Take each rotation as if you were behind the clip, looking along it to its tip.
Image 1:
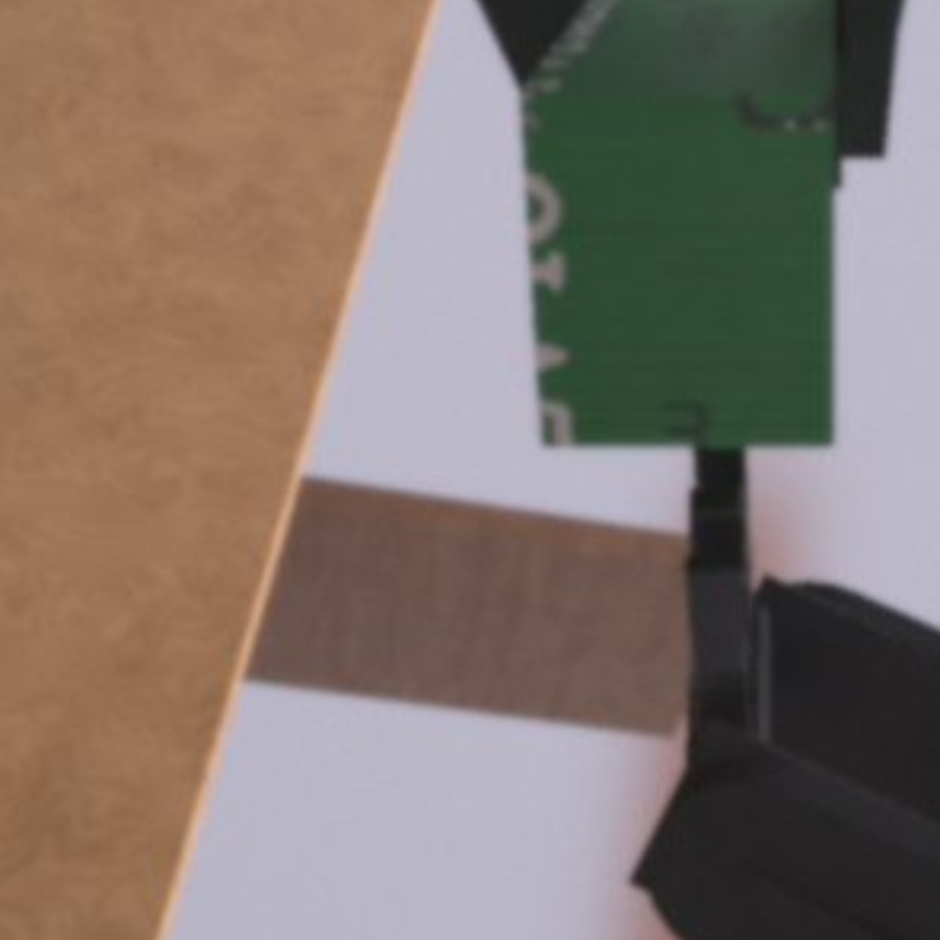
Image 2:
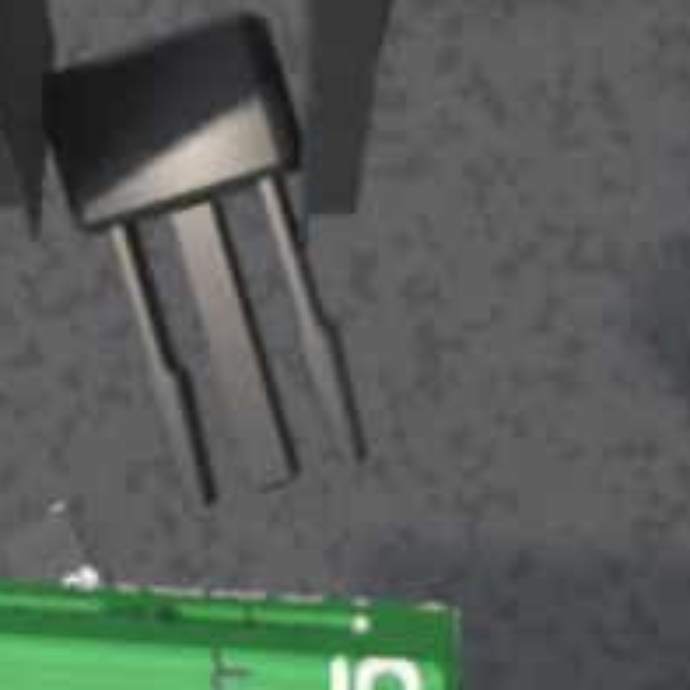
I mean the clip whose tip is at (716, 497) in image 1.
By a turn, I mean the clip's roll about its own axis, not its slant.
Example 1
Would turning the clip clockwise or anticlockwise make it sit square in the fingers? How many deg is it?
11° anticlockwise
